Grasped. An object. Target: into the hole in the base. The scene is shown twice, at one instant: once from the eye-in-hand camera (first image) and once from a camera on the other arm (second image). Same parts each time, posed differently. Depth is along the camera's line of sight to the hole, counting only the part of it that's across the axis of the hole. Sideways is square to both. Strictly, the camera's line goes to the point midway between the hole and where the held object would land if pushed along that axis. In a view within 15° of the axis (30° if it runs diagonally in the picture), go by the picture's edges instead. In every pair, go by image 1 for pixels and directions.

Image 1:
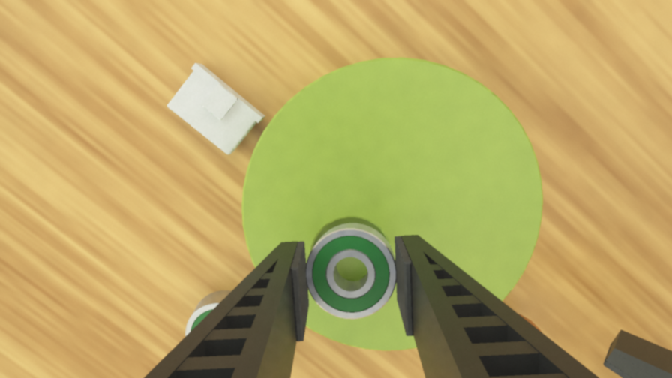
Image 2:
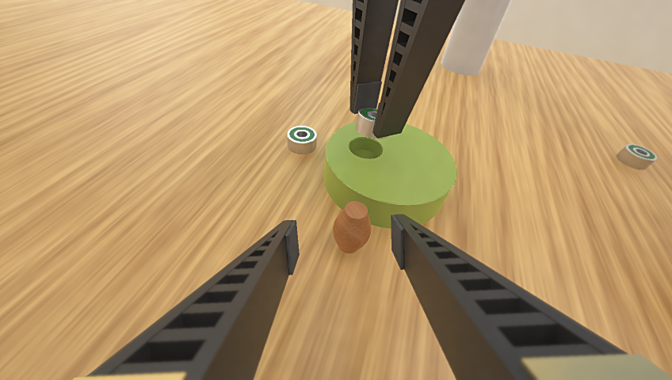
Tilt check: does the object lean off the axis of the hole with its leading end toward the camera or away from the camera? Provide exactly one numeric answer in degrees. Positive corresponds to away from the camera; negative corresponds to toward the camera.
9
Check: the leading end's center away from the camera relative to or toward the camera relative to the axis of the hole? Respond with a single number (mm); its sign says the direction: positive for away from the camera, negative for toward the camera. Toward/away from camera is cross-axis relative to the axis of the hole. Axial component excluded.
-2

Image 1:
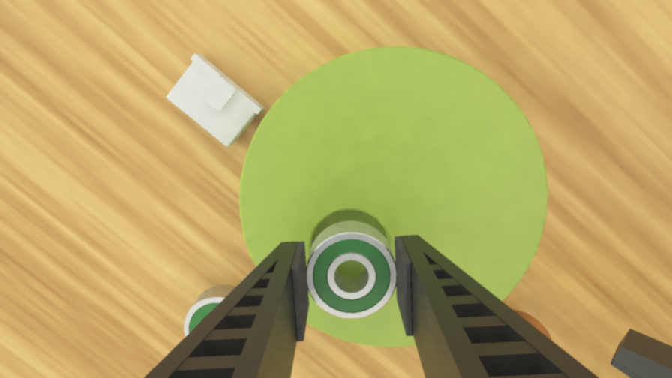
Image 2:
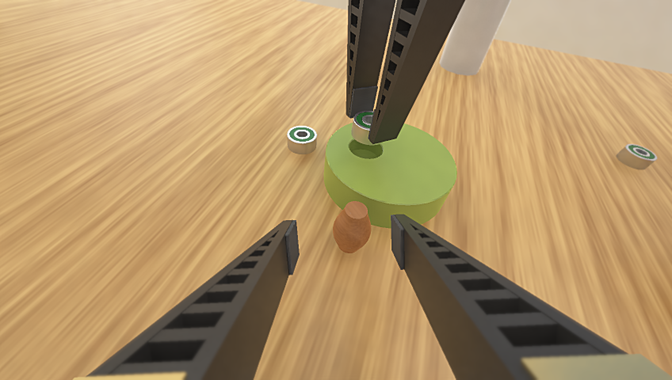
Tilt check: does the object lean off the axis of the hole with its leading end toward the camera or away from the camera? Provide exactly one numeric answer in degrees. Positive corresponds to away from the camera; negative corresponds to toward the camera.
0
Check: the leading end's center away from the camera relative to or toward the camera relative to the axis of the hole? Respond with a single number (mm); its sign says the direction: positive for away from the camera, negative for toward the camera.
0

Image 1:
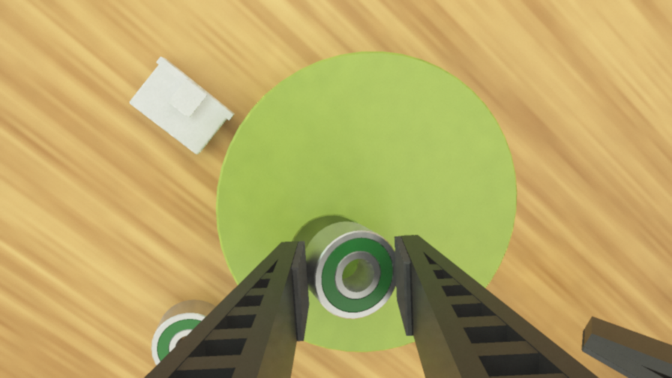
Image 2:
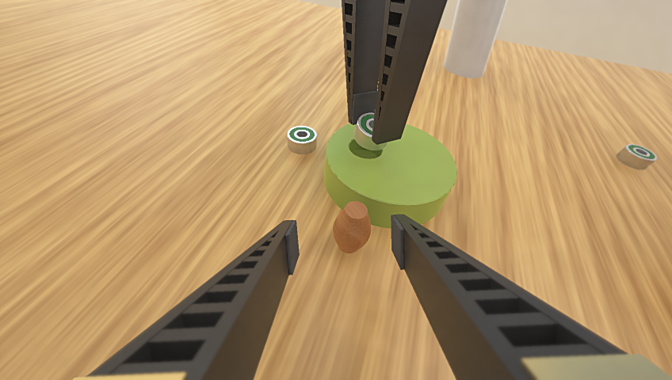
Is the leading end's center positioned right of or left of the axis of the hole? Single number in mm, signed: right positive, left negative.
2
